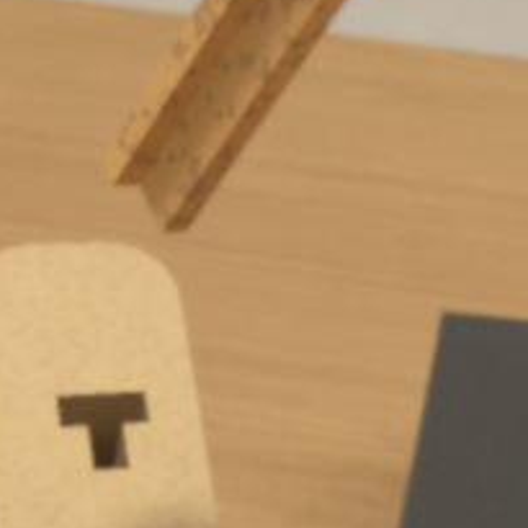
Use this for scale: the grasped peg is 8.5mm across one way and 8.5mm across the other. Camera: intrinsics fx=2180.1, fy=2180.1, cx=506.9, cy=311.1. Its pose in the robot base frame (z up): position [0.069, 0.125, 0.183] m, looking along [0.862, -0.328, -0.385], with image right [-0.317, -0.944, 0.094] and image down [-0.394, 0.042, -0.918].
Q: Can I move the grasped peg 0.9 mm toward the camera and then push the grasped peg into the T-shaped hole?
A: Not yet. That move goes the wrong way. Tilt the grasped peg's rear end 15 degrees left and 5 degrees toward the camera, pivoting on its tip. Twist it 14 degrees clockwise, as seen from its rear end. Move the grasped peg 0.9 mm away from the camera. Then slide it straight in.
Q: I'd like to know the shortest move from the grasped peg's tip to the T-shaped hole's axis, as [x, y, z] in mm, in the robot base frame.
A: [0.8, 0.0, 0.5]
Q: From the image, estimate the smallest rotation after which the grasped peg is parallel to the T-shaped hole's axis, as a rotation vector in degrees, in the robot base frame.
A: [-14, 0, -9]
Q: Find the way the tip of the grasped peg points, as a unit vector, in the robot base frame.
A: [0.51, 0.28, -0.81]
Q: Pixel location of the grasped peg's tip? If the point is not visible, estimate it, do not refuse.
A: [155, 197]
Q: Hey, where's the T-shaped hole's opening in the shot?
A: [106, 430]
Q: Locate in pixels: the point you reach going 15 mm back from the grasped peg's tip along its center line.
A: [222, 96]
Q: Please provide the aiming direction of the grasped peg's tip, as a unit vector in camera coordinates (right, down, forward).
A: [-0.50, 0.56, 0.66]
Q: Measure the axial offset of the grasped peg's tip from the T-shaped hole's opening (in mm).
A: 42.7 mm
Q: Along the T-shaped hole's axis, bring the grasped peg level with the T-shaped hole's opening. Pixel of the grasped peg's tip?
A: [107, 438]
